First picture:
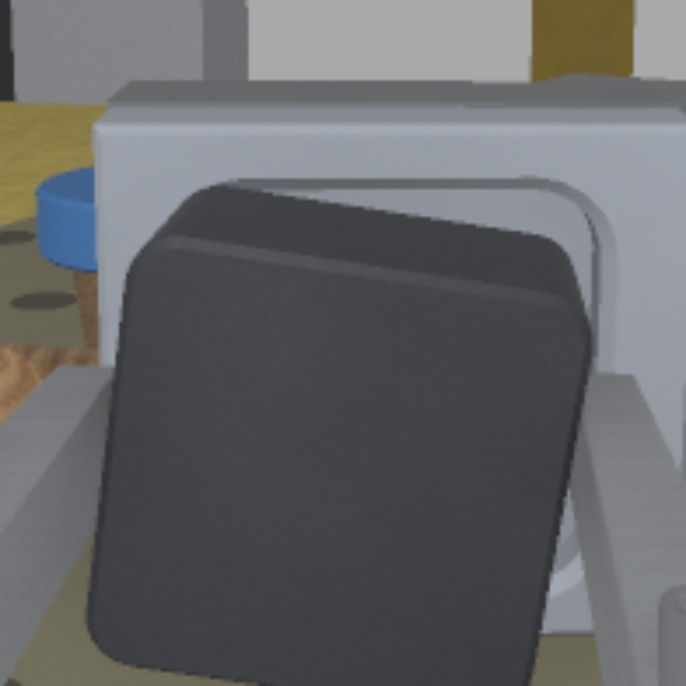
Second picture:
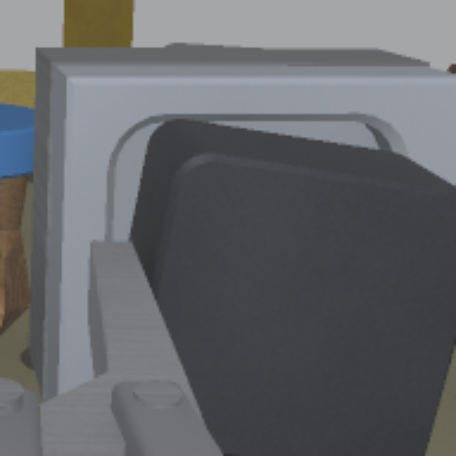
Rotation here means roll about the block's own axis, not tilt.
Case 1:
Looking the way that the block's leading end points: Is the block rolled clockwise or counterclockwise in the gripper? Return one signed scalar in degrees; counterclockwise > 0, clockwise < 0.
-8
